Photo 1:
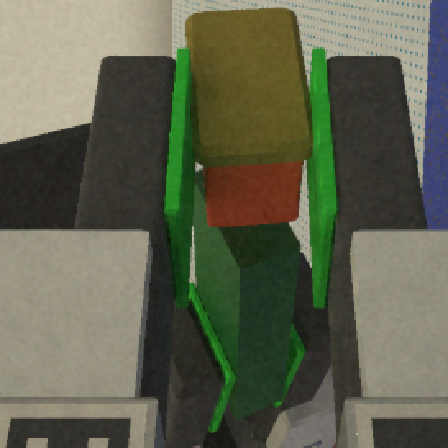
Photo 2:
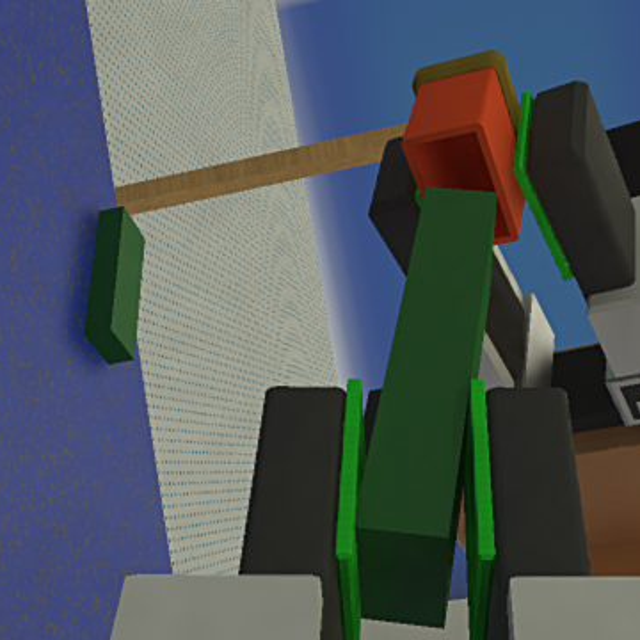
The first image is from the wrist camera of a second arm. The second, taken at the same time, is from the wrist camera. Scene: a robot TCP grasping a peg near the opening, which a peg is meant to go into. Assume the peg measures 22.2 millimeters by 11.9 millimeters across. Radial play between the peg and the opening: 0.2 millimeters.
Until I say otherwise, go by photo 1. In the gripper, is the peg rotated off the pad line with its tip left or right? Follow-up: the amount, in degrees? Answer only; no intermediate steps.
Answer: left, 8 deg
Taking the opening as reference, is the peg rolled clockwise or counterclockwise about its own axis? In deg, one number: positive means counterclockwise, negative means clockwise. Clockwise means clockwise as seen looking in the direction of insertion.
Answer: -20
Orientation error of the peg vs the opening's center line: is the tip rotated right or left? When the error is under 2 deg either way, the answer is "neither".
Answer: neither
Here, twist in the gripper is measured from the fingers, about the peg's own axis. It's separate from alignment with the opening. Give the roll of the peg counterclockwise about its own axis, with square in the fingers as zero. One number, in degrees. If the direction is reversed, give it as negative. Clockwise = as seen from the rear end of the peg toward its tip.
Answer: 0
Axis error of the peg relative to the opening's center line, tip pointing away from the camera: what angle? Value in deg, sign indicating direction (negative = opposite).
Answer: 2
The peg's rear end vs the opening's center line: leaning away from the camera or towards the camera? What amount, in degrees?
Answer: towards, 2 deg
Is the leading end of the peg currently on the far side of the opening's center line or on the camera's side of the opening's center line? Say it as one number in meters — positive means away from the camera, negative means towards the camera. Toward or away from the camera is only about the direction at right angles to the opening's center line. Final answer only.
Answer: -0.0023
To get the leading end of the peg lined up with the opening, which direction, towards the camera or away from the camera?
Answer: away
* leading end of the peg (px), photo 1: (244, 208)
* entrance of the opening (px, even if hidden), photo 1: (246, 160)
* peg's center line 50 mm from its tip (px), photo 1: (240, 331)
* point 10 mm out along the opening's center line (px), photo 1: (246, 191)
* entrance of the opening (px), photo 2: (461, 192)
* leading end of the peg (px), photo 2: (459, 242)
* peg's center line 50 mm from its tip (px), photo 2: (421, 464)
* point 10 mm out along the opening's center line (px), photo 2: (454, 225)
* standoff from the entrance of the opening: 0.0122 m
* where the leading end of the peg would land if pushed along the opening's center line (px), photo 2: (468, 201)
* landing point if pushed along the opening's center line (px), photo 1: (244, 171)
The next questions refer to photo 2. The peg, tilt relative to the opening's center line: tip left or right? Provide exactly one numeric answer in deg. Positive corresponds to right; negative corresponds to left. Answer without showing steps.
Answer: -2
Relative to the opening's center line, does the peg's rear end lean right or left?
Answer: right
